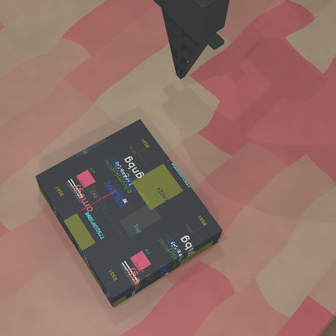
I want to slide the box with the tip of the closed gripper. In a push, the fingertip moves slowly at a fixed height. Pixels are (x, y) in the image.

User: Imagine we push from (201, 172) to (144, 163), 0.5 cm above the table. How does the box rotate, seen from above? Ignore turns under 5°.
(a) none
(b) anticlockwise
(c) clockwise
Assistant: b
